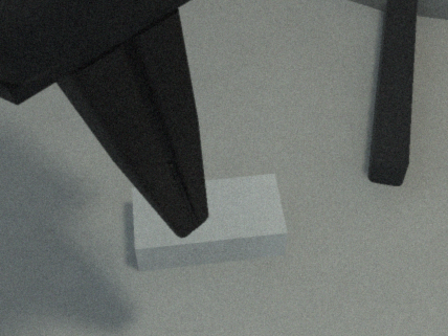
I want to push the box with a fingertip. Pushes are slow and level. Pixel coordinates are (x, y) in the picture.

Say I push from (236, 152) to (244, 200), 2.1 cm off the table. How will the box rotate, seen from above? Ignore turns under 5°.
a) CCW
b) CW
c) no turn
b
